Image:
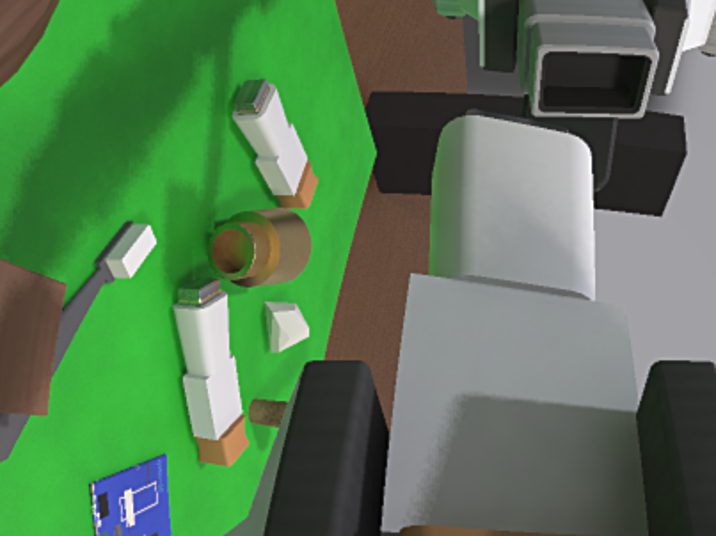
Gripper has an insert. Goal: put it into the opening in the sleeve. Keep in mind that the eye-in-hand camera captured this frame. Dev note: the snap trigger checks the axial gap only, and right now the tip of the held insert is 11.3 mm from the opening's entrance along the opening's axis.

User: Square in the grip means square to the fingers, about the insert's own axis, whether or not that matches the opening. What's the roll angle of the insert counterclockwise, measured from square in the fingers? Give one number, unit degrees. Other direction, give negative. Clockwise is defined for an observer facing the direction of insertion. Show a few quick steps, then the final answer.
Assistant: Across its leading end, its midline runs from [463, 135] to [556, 153]
Square in the fingers, that would run from [462, 144] to [558, 144]
So it's rolled about 13° clockwise
Answer: -13

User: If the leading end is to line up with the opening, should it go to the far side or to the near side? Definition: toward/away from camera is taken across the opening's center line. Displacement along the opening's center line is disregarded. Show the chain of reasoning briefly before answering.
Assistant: Leading end at [510, 143], opening at [594, 84]
Gap along the axis ≈ 11.3 mm
Pushed straight in, it lands at [506, 106]
Its miss has a component of 7.9 px to the far side
Scale that way ≈ 3.89 px/mm
Offset = 7.9 / 3.89 = 2.0 mm
Answer: near side

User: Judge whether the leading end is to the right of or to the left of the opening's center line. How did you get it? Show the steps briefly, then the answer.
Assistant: Leading end at [510, 143], opening at [594, 84]
Gap along the axis ≈ 11.3 mm
Pushed straight in, it lands at [506, 106]
Its miss has a component of 90.0 px left
Scale that way ≈ 5.12 px/mm
Offset = 90.0 / 5.12 = 17.6 mm
Answer: left

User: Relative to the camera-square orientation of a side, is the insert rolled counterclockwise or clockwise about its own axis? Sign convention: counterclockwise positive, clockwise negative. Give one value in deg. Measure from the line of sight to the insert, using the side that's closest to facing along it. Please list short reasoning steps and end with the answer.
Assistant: Across its leading end, its midline runs from [463, 135] to [556, 153]
Square to the camera, that would run from [462, 144] to [558, 144]
So it's rolled about 13° clockwise
Answer: -13

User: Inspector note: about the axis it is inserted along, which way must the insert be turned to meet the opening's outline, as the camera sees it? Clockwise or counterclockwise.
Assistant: counterclockwise

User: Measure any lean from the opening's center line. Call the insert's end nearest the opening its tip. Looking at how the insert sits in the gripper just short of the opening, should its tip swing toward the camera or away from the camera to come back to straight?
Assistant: Its tip should swing 8° toward the camera.

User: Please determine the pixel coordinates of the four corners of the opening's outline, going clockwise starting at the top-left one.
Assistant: [548, 55], [647, 59], [634, 111], [542, 109]

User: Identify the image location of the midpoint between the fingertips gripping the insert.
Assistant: [509, 421]

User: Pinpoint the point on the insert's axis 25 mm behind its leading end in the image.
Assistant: [510, 236]

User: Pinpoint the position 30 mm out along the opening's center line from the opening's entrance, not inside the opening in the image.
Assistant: [622, 195]

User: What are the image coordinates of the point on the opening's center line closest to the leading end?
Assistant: [603, 120]

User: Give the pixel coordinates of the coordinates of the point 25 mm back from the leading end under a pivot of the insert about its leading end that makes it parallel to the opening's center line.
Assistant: [520, 249]

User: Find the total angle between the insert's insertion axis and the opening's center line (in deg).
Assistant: 8°
